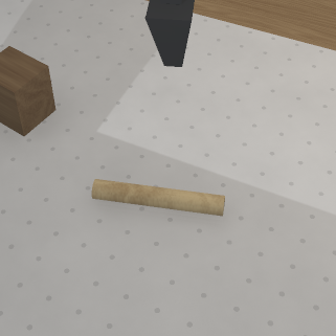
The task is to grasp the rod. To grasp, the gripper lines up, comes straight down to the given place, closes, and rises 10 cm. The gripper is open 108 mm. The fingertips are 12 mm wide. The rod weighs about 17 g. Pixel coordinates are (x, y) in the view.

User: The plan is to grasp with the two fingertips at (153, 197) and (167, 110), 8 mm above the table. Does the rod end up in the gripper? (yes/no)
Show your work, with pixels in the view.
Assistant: Way in: a finger hits the rod at (153, 190).
Answer: no
